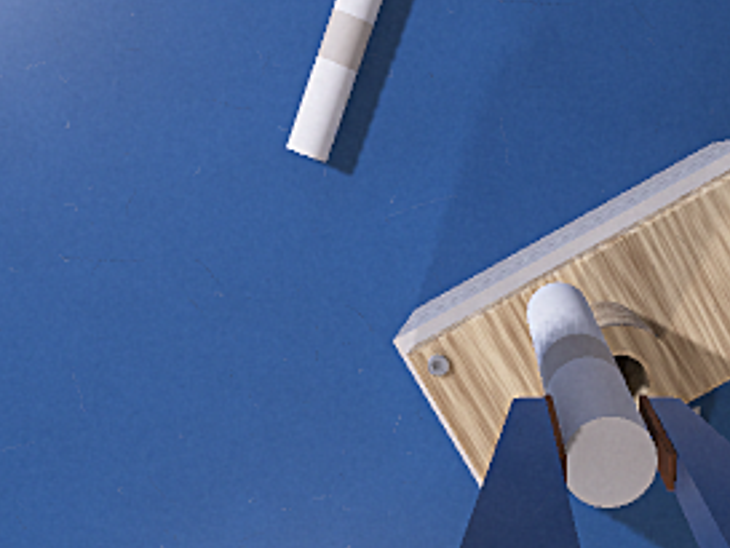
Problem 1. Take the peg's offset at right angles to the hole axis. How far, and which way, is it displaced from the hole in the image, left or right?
12.6 mm left

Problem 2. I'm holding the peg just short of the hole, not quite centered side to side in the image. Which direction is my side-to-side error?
Leftward.

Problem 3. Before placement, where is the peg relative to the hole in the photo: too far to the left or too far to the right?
It's too far to the left.

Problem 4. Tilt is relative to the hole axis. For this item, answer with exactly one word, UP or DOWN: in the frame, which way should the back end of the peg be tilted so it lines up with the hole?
UP

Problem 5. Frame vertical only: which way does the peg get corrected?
Toward the bottom

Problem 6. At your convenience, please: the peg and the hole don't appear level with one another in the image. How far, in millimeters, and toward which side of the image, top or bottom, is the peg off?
Toward the top, 15.5 mm

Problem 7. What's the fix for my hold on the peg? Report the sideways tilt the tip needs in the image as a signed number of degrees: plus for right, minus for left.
2°

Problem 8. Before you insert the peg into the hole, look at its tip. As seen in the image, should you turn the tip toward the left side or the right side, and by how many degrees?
The right side, 2 degrees
